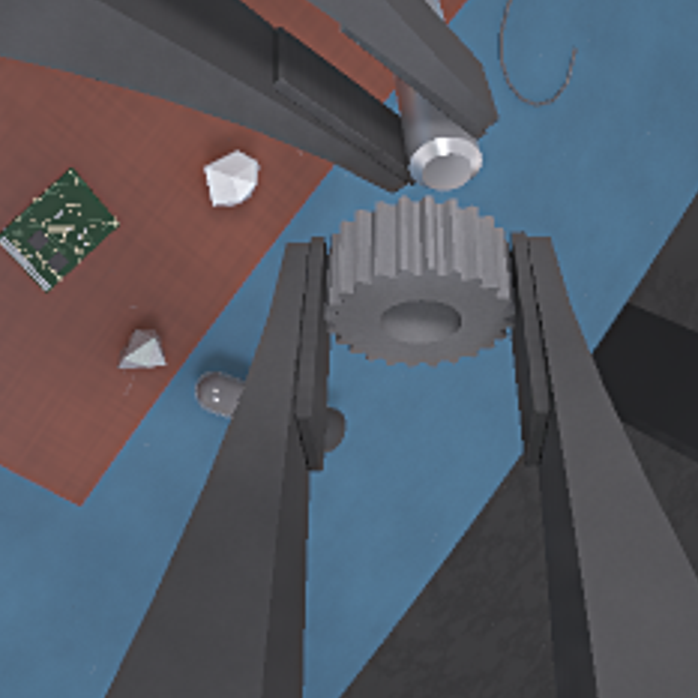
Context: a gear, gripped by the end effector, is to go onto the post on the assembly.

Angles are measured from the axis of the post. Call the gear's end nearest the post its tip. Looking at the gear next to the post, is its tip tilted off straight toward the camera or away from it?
Its tip is tilted off toward the camera.
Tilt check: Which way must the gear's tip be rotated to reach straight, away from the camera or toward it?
The tip must be rotated 4° away from the camera.
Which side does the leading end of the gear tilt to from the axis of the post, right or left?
Right
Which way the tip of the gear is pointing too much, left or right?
It points too much to the right.
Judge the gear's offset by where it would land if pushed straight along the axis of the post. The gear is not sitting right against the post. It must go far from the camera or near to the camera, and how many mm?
Near to the camera, by 4.0 mm.
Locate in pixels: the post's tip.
[447, 172]
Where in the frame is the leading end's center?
[418, 253]
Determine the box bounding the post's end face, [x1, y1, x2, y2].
[421, 153, 472, 190]
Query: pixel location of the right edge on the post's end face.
[472, 167]
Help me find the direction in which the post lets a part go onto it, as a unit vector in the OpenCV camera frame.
[-0.12, -0.79, 0.60]
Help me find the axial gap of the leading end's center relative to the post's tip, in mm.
14.1
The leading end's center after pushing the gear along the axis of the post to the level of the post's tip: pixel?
[408, 195]
